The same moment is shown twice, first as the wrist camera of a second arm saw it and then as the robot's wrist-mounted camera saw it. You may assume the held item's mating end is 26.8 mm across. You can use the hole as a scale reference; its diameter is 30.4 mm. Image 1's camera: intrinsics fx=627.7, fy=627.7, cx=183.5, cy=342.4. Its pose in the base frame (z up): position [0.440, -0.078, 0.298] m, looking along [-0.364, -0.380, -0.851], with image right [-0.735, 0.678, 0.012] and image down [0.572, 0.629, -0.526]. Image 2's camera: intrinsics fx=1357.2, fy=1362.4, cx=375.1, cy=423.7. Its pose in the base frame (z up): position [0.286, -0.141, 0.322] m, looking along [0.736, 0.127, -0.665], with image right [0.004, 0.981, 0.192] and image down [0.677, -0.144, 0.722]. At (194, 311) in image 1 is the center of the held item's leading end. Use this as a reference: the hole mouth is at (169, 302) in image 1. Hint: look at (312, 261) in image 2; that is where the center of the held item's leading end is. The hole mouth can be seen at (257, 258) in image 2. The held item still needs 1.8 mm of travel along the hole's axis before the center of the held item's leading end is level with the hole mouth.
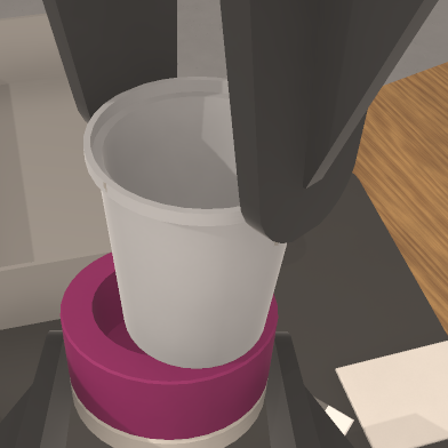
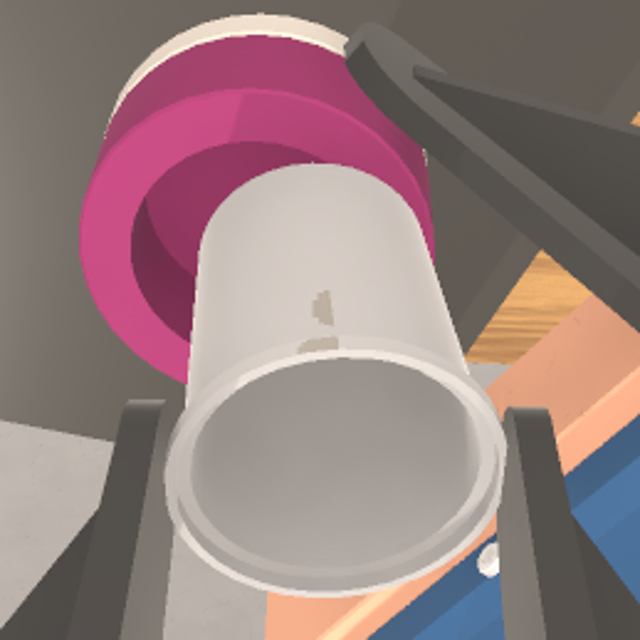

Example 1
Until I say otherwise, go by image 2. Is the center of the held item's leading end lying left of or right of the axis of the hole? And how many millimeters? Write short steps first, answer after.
Leading end at (312, 261), hole at (257, 258)
Gap along the axis ≈ 1.8 mm
Pushed straight in, it lands at (313, 253)
Its miss has a component of 55.0 px right
Scale that way ≈ 8.35 px/mm
Offset = 55.0 / 8.35 = 6.6 mm
So: 6.6 mm right

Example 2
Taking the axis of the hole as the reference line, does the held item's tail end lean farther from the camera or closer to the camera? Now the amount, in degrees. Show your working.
Leading end at (312, 261)
30 mm back along its center line: (332, 432)
If it were straight, that would be at (305, 413)
The difference has a component of 17.7 px farther from the camera
At about 7.84 px/mm, that's 17.7 / 7.84 = 2.3 mm
Its tail end leans asin(2.3 / 30) = 4° that way, so its leading end points closer to the camera
So: 4° farther

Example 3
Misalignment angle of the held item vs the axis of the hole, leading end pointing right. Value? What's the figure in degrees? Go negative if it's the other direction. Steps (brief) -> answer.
Leading end at (312, 261)
30 mm back along its center line: (332, 432)
If it were straight, that would be at (305, 413)
The difference has a component of 28.7 px right
At about 9.81 px/mm, that's 28.7 / 9.81 = 2.9 mm
Its tail end leans asin(2.9 / 30) = 6° that way, so its leading end points left
So: -6

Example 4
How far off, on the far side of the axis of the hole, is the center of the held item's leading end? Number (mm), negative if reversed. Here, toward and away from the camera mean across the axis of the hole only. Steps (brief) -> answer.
Image 2: leading end at (312, 261), hole at (257, 258)
Image 1: leading end at (194, 311), hole at (169, 302)
Let g be the gap along the axis, d the offset away from image 2's camera, and s the offset to the right in image 2
s ≈ 6.6 mm
In image 2 it looks -0.4 mm out along the axis: 0.51 g + 0.86 d - 0.03 s = -0.4
In image 1 it looks -1.7 mm out along the axis: 0.76 g - 0.37 d - 0.53 s = -1.7
Solving: g = 1.7 mm, d = -1.3 mm
So: -1.3
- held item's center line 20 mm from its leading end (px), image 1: (198, 231)
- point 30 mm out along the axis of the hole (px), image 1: (170, 163)
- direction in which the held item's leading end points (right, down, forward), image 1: [-0.02, 0.63, 0.78]
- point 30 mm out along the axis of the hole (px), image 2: (241, 407)
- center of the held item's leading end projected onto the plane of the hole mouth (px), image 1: (194, 318)

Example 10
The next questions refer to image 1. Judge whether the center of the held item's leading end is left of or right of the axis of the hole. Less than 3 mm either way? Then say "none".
right

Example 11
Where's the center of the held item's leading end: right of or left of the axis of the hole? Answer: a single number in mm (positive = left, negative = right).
-4.9

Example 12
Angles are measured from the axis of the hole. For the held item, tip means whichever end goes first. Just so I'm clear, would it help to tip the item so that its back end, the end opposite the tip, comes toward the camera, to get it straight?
No

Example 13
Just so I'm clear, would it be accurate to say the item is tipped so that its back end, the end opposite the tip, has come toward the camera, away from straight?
Yes
